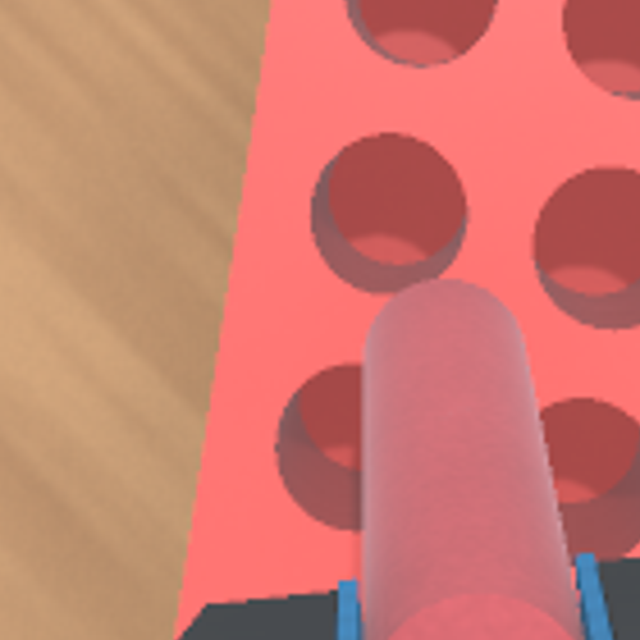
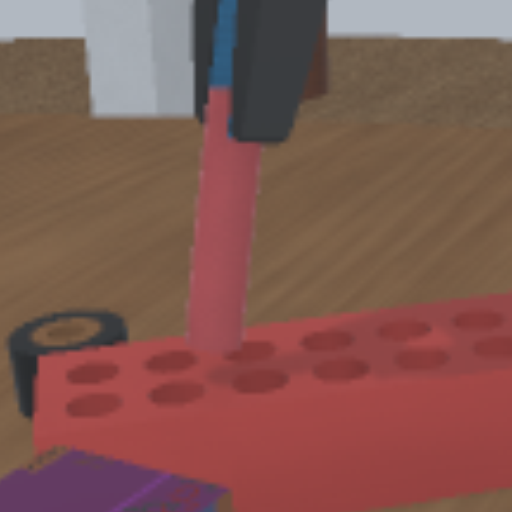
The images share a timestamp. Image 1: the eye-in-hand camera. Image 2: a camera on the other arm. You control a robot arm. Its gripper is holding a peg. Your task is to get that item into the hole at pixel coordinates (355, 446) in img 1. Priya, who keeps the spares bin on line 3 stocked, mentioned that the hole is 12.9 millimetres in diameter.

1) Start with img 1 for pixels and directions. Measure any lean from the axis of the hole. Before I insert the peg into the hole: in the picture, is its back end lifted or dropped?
Dropped

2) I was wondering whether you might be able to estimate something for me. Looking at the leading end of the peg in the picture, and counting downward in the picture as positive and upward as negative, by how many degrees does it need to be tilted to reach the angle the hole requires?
+11.7°

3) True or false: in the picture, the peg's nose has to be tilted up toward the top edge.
False

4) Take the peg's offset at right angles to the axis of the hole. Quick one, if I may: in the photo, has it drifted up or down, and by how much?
Up, 7.7 mm

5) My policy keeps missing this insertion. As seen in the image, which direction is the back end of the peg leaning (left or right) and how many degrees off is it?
Right, 2.6 degrees

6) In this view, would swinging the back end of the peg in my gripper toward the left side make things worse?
No

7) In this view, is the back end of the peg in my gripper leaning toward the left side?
No

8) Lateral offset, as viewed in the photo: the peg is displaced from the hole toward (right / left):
Right

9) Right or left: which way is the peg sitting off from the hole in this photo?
right
